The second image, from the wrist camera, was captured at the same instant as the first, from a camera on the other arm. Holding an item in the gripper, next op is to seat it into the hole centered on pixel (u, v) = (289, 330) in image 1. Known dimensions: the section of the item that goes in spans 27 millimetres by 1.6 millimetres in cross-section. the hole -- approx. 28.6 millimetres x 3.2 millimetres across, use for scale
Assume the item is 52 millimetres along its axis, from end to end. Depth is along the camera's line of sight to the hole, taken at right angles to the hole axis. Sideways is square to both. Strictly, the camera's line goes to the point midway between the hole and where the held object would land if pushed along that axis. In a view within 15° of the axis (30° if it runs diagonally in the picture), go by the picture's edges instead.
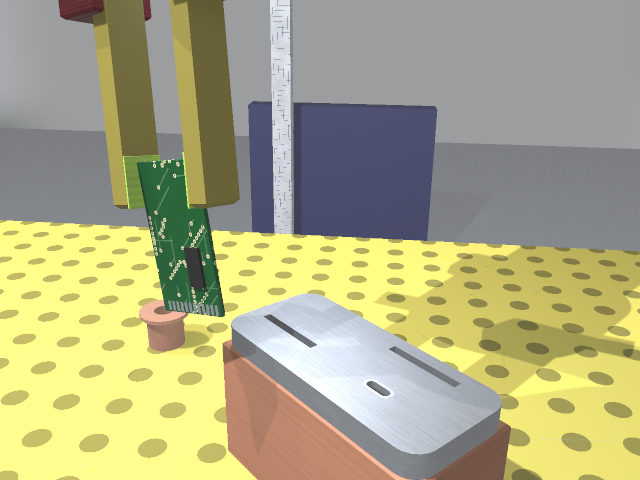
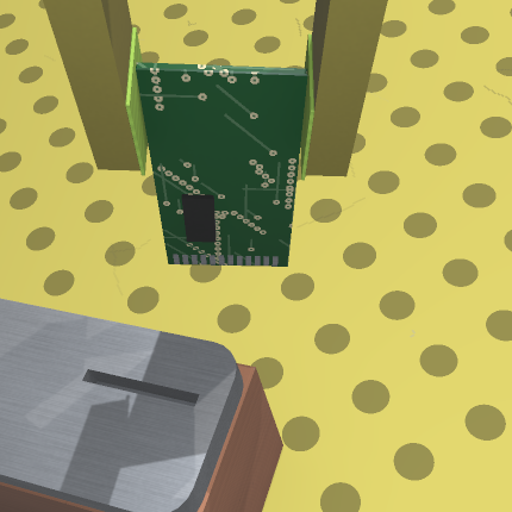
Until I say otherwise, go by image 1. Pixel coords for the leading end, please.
[194, 313]

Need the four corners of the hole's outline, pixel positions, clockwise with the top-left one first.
[263, 316], [270, 314], [317, 344], [310, 347]

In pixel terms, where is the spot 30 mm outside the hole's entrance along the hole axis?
[288, 253]

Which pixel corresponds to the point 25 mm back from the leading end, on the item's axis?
[181, 242]

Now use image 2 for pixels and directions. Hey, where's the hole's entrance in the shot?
[139, 387]

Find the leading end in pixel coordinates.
[228, 263]

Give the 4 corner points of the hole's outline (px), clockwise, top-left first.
[87, 369], [199, 394], [194, 406], [82, 380]

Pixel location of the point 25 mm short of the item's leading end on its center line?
[226, 187]

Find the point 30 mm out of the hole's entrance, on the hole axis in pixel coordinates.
[88, 315]

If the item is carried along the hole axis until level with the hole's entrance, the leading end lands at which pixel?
[237, 291]

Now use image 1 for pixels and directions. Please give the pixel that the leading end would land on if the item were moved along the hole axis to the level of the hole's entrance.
[196, 341]

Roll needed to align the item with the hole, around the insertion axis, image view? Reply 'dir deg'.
cw 18

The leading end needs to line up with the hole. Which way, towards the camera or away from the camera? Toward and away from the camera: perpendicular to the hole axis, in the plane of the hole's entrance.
Away

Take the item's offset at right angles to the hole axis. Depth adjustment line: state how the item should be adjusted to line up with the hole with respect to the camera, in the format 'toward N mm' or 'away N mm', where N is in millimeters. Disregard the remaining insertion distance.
away 4.0 mm

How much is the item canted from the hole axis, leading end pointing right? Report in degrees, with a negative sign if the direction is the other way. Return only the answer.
7

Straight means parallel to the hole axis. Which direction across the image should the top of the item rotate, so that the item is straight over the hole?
Right

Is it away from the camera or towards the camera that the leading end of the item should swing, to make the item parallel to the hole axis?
Away
